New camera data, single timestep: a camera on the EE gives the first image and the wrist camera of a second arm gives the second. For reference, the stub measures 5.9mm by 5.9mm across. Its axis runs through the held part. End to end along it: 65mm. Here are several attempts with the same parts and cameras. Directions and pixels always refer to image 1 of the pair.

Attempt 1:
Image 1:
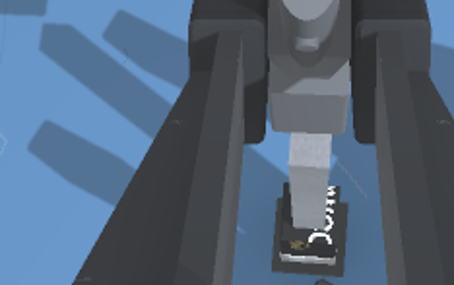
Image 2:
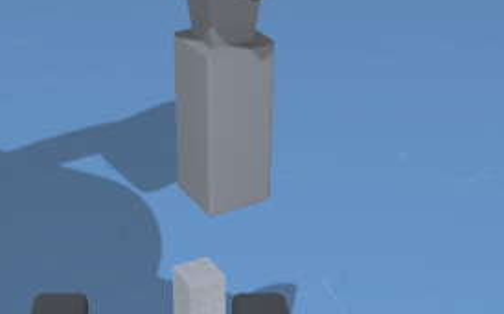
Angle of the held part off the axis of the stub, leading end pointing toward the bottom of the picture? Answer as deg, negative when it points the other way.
0.0
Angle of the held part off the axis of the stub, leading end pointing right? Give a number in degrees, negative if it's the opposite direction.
0.0
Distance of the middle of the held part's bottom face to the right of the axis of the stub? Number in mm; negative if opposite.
-0.1
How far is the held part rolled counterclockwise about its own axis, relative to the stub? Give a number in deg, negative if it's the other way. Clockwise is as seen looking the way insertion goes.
1.9
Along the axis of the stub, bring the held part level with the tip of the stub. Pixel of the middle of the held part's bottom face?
x=309, y=116

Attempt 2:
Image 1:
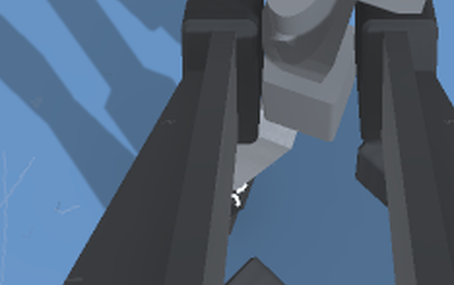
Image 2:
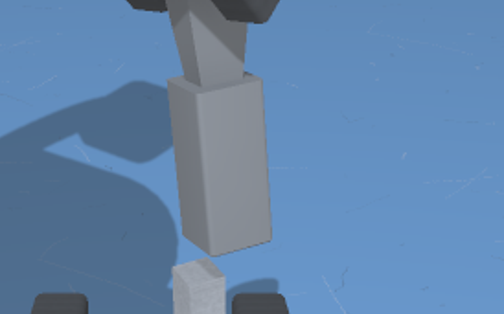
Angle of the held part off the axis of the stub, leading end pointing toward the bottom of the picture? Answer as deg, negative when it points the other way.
4.0
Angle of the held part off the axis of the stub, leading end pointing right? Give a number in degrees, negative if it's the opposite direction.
9.6
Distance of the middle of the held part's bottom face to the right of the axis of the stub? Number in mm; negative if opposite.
3.4
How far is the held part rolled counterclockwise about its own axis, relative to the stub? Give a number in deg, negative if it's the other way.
-0.4
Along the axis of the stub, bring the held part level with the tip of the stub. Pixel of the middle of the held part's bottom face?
x=302, y=104
